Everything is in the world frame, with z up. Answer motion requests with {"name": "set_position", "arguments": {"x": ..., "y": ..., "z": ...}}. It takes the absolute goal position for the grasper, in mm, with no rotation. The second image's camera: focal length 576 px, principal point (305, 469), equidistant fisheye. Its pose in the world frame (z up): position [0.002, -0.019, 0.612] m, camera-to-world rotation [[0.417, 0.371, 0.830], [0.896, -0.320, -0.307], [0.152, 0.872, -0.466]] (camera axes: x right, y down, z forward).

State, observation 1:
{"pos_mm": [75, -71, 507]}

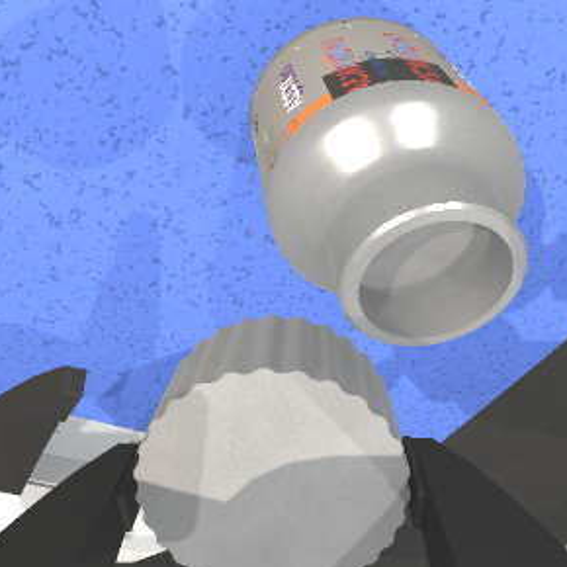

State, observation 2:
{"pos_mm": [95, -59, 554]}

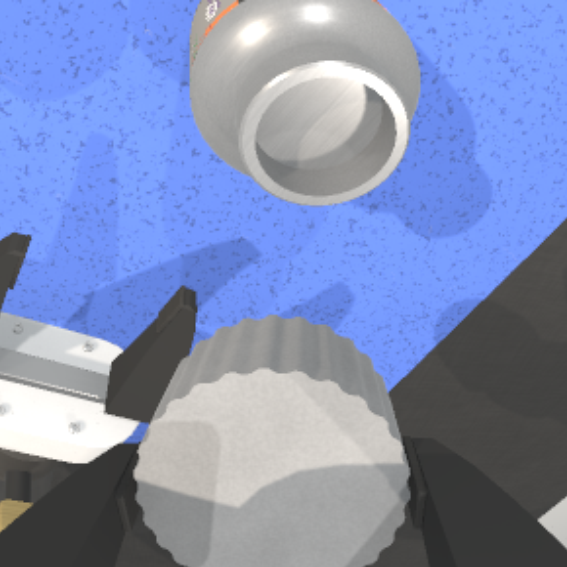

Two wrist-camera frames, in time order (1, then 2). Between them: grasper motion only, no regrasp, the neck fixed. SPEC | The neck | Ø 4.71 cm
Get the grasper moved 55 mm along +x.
{"name": "set_position", "arguments": {"x": 150, "y": -59, "z": 554}}
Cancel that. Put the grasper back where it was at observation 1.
{"name": "set_position", "arguments": {"x": 75, "y": -71, "z": 507}}
